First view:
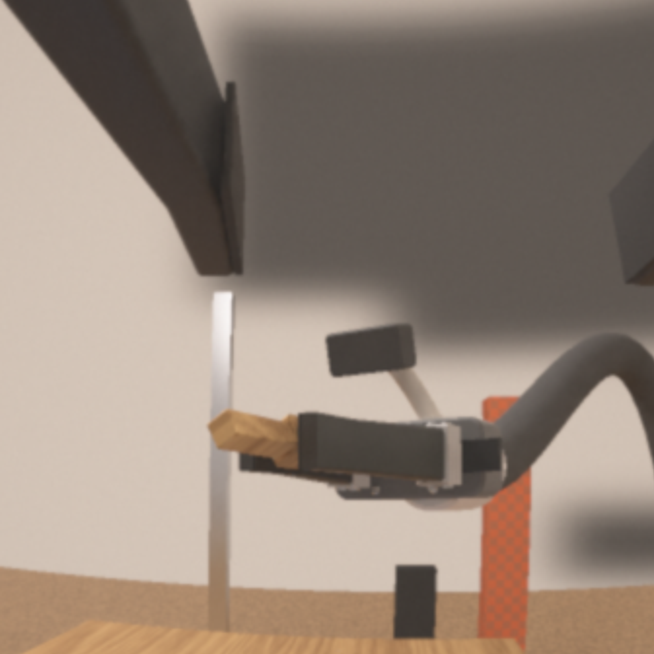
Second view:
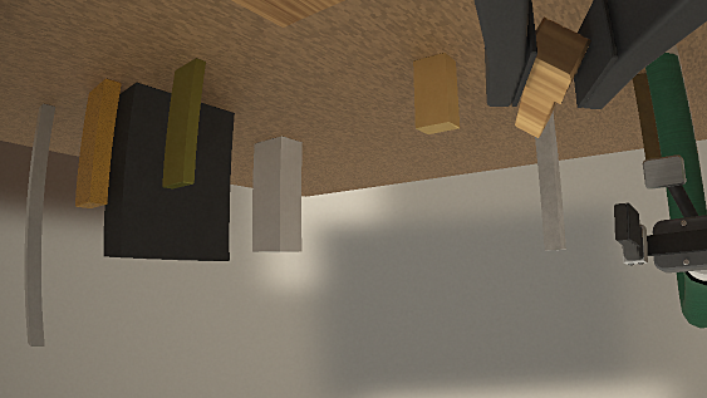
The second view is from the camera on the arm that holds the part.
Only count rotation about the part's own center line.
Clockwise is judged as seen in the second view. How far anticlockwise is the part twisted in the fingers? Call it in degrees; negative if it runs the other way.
-30
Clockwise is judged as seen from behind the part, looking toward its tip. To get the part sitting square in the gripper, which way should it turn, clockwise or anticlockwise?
anticlockwise
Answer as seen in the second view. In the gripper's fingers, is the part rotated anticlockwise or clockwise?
clockwise
